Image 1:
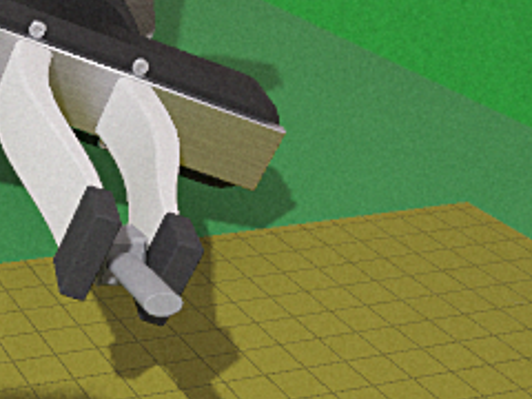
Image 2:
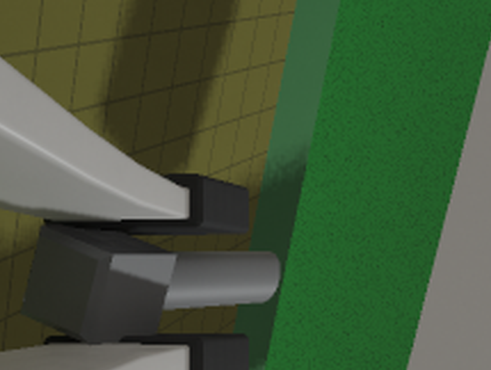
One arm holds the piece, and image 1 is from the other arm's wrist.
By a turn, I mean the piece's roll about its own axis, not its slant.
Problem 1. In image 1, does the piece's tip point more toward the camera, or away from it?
Toward

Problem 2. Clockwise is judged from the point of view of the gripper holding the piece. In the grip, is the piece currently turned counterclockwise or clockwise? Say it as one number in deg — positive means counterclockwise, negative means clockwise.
-19

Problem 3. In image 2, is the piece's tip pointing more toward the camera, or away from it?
Away

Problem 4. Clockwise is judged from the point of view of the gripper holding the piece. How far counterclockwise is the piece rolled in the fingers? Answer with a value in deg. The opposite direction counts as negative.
-19

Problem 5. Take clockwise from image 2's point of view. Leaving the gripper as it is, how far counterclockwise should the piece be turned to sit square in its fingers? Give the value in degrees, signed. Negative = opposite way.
19

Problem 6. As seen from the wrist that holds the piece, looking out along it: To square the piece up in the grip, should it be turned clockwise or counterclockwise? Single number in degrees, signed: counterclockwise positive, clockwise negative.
19
